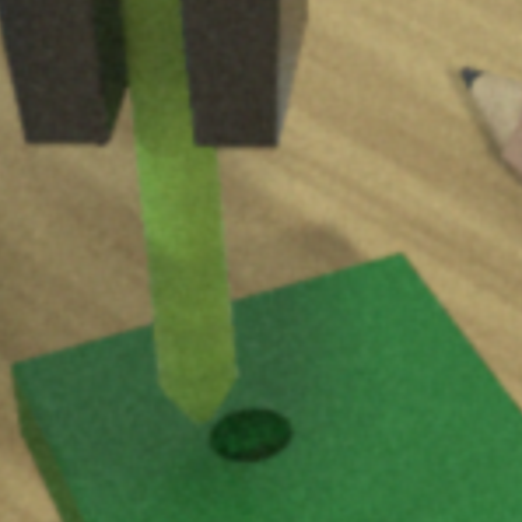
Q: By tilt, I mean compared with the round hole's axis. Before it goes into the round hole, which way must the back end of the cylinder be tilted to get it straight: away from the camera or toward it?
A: The back end must be tilted 2.1° toward the camera.

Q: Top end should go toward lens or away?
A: toward

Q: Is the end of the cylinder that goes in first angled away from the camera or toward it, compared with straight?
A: toward

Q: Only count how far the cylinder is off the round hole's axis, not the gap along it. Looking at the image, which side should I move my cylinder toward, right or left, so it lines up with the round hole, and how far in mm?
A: Right, 3 mm

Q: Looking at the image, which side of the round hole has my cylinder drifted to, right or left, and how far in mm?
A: Left, 3 mm

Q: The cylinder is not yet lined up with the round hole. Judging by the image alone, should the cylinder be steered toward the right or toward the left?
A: Toward the right
